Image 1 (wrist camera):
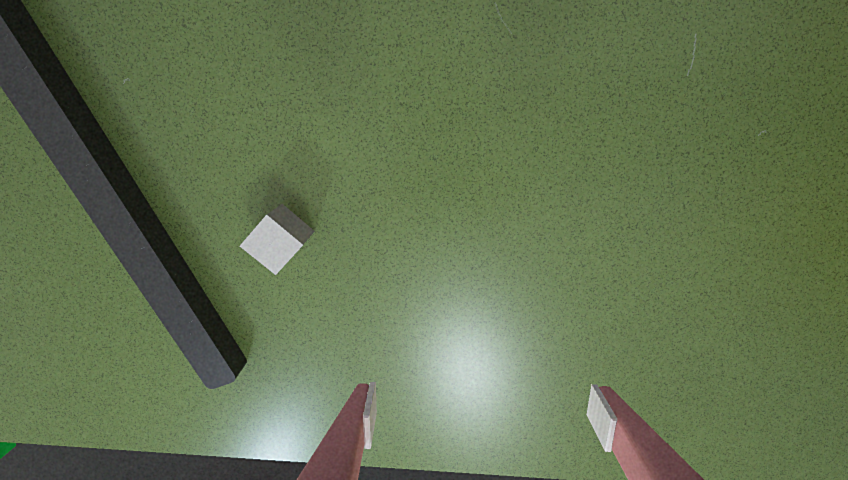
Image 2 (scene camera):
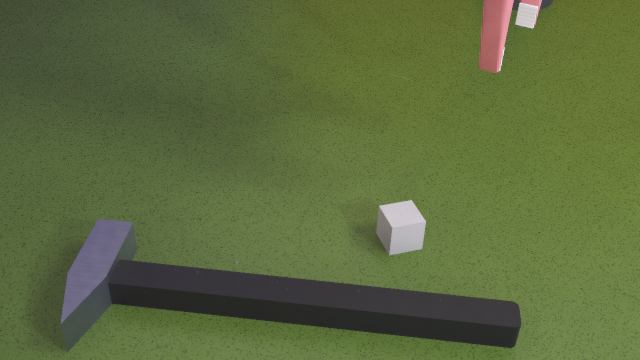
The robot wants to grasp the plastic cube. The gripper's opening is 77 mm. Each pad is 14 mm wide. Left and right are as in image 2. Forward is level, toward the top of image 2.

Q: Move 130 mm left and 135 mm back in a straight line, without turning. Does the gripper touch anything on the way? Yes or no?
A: No
